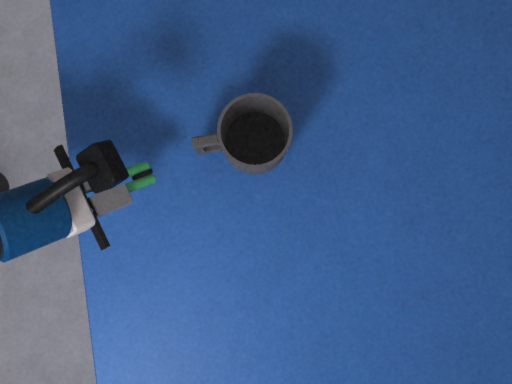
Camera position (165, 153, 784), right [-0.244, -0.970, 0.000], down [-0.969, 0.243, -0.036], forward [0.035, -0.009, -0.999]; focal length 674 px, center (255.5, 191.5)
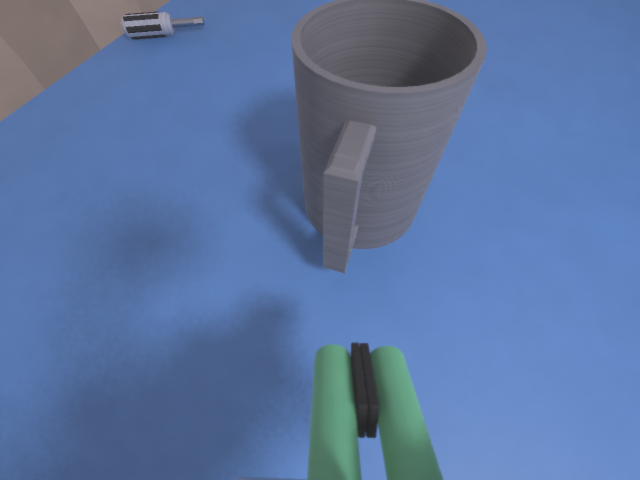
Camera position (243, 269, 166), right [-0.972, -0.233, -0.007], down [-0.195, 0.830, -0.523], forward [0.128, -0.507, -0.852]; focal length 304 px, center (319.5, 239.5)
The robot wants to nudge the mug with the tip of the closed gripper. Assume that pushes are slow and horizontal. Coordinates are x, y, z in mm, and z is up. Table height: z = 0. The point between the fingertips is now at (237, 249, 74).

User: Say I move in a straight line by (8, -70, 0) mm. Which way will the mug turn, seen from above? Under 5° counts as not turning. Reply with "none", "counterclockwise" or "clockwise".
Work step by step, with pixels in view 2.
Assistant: The push goes from (358, 355) to (367, 176).
In view 2, it goes mostly up.
The center of mass is at (365, 157). Projected to the push's height, it's at (372, 113).
The push's line passes through the center of mass.
Pushing up, through the center of mass, slides it with almost no turn.
Answer: none
